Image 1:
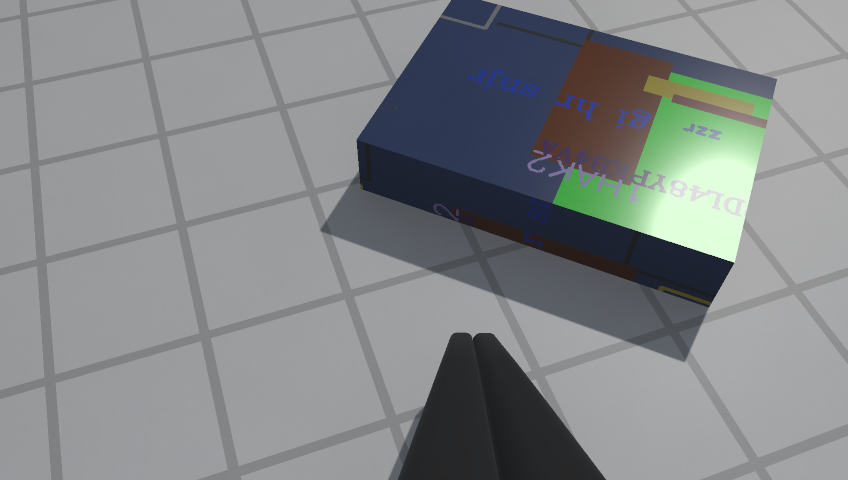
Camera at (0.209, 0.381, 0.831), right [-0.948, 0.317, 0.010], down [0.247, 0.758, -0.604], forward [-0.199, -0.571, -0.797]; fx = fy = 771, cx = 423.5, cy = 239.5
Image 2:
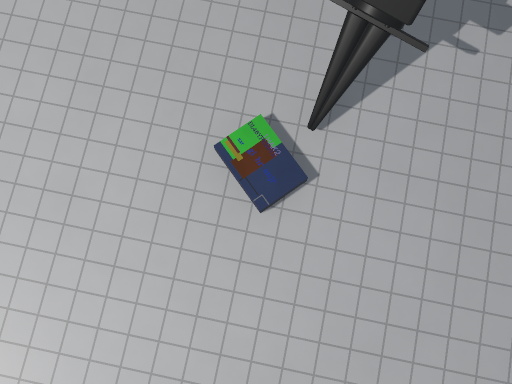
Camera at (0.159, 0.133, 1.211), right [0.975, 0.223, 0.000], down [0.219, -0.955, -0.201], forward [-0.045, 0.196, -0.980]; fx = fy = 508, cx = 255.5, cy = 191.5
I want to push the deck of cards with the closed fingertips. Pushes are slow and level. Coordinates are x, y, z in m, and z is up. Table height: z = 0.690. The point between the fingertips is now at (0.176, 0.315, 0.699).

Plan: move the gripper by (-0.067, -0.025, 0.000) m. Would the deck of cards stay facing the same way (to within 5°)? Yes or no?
No
